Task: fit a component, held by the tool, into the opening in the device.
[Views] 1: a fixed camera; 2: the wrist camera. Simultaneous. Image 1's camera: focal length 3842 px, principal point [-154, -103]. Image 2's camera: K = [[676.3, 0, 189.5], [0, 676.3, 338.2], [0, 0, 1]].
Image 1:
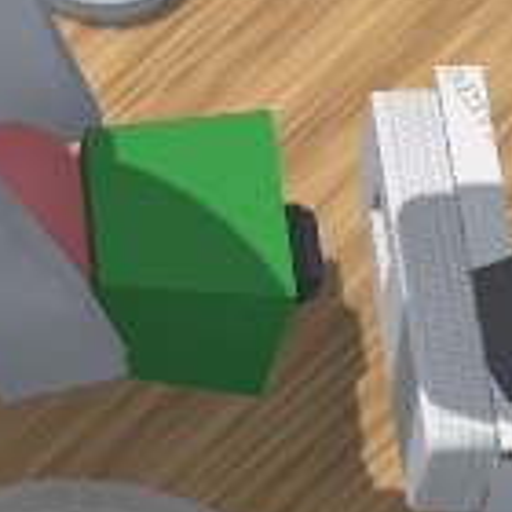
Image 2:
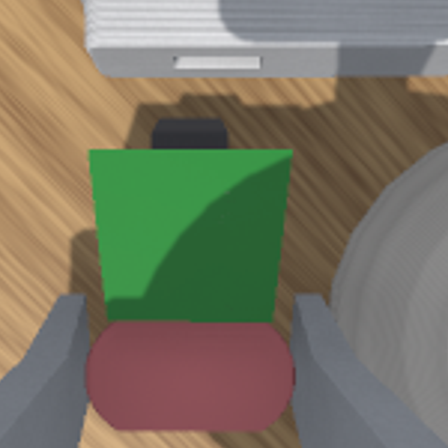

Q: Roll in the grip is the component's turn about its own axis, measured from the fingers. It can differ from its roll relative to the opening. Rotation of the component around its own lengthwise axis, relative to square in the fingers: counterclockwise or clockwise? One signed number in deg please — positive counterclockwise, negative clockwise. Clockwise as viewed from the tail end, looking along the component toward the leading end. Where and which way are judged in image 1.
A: 0
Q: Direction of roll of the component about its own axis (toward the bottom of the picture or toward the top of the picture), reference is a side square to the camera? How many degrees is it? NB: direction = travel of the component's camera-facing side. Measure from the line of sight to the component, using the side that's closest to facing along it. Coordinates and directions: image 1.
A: 34° up
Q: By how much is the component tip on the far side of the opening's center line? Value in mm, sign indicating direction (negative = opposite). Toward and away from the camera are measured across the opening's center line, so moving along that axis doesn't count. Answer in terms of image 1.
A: 13.0
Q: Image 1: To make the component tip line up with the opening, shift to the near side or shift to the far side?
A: near side
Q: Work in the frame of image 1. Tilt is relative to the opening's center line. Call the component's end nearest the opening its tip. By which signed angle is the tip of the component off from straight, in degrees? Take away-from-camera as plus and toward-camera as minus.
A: +4°
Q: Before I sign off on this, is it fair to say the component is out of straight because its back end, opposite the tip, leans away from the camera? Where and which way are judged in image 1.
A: No
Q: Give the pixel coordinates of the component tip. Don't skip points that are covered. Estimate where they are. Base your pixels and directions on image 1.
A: [316, 254]
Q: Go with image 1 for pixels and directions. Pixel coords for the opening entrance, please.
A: [380, 235]
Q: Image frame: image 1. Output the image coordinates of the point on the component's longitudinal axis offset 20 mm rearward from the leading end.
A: [193, 251]
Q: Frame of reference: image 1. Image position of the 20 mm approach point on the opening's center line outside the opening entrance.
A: [253, 238]
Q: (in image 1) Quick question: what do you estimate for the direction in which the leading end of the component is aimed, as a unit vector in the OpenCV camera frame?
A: [0.99, 0.03, 0.10]
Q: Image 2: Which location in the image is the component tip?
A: [190, 122]
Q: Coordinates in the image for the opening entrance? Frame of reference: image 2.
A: [218, 62]
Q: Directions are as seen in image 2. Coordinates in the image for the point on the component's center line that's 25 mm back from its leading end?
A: [190, 251]
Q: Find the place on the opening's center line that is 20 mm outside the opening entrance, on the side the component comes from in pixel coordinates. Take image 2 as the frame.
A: [217, 179]
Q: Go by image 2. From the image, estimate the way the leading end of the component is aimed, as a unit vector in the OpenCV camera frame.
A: [0.00, -1.00, -0.06]
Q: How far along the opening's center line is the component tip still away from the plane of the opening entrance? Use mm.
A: 8.0 mm
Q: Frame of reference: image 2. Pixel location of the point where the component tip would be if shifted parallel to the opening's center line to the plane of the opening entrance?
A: [190, 79]
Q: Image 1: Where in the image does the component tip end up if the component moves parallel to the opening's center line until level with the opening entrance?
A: [366, 253]
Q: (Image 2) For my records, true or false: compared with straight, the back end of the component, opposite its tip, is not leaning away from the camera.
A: True
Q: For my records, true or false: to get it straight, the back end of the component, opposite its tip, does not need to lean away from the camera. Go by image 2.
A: False
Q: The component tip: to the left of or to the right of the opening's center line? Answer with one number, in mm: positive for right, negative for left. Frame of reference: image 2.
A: -5.1
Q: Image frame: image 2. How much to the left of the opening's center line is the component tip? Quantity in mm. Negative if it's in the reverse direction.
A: 5.1
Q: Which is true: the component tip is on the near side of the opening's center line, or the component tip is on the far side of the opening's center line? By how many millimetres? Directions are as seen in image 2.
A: 12.3 mm to the far side
